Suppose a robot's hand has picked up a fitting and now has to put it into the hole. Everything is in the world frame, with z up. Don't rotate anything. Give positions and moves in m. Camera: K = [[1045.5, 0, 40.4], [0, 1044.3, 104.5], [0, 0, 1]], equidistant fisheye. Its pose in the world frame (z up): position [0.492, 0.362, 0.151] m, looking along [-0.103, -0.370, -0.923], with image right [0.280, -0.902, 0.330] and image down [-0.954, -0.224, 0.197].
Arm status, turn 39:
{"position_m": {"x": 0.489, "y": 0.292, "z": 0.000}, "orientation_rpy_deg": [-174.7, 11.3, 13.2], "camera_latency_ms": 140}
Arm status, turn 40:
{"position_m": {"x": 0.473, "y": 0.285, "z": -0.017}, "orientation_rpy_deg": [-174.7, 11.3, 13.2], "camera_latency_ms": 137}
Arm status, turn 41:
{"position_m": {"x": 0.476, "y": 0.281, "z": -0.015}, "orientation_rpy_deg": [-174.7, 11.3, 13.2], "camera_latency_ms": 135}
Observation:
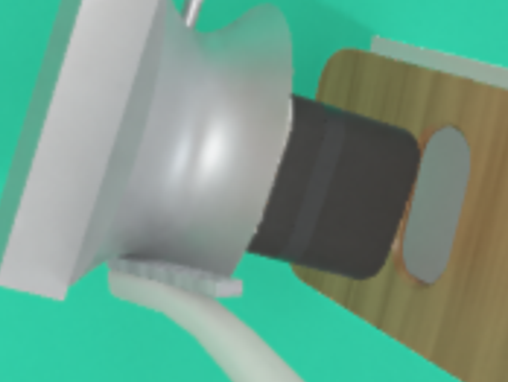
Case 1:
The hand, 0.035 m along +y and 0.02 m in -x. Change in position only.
{"x": -0.020, "y": 0.035, "z": 0.000}
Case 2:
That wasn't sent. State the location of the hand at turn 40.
{"x": 0.473, "y": 0.285, "z": -0.017}
